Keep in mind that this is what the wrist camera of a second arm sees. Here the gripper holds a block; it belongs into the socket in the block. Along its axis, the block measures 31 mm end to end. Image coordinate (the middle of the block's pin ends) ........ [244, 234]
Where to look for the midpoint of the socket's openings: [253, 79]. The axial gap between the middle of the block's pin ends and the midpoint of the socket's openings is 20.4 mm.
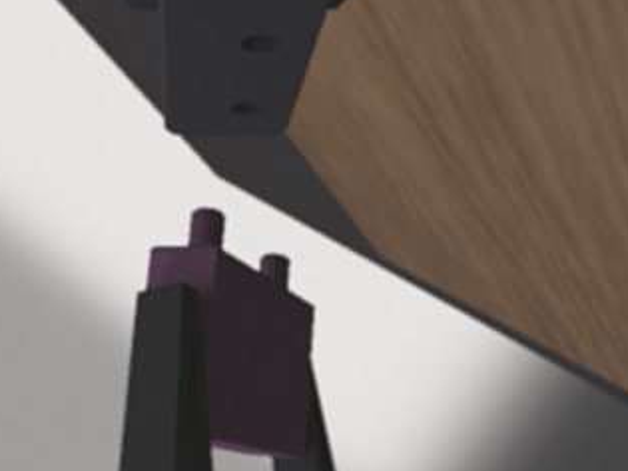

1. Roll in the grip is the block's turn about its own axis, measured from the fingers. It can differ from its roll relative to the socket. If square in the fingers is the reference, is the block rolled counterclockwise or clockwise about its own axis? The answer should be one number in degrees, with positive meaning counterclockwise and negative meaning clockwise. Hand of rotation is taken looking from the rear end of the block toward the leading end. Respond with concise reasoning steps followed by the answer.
Across its leading end, its midline runs from [230, 235] to [259, 234]
Square in the fingers, that would run from [230, 235] to [259, 234]
So it's rolled about 0°
So: 0
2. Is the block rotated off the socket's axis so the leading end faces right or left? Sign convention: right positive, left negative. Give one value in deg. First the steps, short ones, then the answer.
Leading end at [244, 234]
30 mm back along its center line: [225, 440]
If it were straight, that would be at [248, 441]
The difference has a component of 22.1 px left
At about 7.09 px/mm, that's 22.1 / 7.09 = 3.1 mm
Its rear end leans asin(3.1 / 30) = 6° that way, so its leading end points right
So: 6
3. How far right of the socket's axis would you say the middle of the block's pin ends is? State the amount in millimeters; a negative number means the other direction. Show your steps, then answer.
Leading end at [244, 234], socket at [253, 79]
Gap along the axis ≈ 20.4 mm
Pushed straight in, it lands at [242, 105]
Its miss has a component of 10.9 px left
Scale that way ≈ 6.75 px/mm
Offset = 10.9 / 6.75 = 1.6 mm
So: -1.6
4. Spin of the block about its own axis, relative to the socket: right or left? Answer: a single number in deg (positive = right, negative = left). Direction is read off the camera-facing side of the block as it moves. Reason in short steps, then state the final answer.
Across its leading end, its midline runs from [230, 235] to [259, 234]
Matched to the socket, that would run from [228, 233] to [260, 236]
So it's rolled about 28° left
So: -28
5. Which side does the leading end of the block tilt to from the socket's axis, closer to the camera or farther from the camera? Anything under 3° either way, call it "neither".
neither
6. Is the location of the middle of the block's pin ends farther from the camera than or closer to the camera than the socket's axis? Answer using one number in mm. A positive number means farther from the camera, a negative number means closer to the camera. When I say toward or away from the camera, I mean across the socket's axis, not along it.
10.6
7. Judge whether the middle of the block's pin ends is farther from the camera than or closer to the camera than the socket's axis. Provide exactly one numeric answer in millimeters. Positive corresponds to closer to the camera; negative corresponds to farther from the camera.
-10.6
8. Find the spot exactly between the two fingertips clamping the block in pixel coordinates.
[233, 321]
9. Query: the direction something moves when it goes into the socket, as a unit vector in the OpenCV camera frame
[0.00, -0.97, 0.23]
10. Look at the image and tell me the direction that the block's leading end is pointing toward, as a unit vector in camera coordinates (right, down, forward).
[0.11, -0.96, 0.26]
